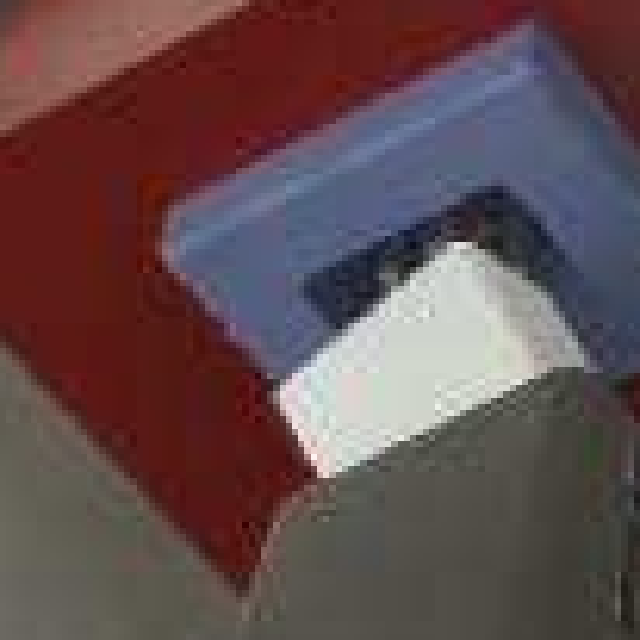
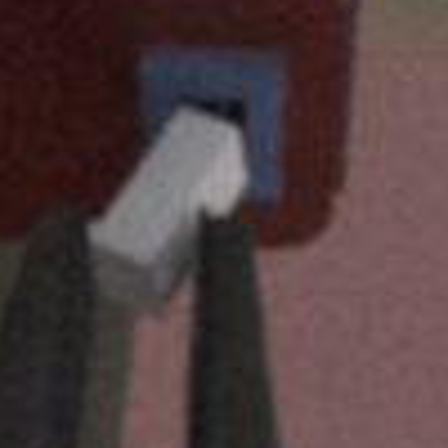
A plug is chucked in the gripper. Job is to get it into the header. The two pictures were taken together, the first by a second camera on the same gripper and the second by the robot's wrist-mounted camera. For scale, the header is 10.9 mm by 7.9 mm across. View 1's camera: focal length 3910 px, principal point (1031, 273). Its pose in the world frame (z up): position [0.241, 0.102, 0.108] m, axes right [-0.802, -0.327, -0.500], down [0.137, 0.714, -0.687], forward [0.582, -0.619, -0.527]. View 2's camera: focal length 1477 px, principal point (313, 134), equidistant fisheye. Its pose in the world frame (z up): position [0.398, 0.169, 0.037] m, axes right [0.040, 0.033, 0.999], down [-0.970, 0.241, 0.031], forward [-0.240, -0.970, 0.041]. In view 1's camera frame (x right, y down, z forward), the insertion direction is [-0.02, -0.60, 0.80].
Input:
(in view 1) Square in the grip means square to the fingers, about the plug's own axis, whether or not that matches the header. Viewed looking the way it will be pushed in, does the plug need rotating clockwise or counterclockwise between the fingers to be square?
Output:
clockwise
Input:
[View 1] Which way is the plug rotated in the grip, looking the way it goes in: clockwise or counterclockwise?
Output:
counterclockwise
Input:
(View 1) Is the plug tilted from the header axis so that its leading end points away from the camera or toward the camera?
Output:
toward
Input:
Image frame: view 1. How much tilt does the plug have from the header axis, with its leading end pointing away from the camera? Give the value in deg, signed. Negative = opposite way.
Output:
-9
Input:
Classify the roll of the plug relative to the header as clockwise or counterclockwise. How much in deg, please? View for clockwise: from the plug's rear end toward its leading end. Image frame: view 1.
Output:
counterclockwise, 2°
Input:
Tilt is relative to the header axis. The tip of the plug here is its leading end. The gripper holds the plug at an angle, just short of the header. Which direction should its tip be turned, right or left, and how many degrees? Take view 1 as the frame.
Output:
Right, 32 degrees
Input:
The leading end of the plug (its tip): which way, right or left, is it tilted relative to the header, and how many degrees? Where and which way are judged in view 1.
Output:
Left, 32°
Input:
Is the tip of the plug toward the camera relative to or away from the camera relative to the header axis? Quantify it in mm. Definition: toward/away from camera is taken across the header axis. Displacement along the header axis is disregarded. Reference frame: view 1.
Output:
0 mm
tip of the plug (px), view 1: (411, 342)
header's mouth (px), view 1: (450, 295)
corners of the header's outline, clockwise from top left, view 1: (292, 284), (503, 177), (608, 306), (400, 408)
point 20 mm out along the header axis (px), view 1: (400, 608)
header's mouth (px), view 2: (210, 136)
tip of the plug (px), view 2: (214, 144)
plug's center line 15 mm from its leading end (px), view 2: (145, 248)
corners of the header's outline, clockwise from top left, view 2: (175, 96), (246, 98), (244, 174), (176, 172)
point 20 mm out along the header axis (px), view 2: (202, 256)
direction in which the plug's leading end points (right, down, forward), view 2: [0.46, -0.73, 0.51]
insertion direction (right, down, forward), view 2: [-0.01, -0.61, 0.79]
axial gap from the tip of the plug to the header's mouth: 3 mm
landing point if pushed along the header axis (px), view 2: (215, 127)
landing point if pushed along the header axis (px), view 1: (418, 298)
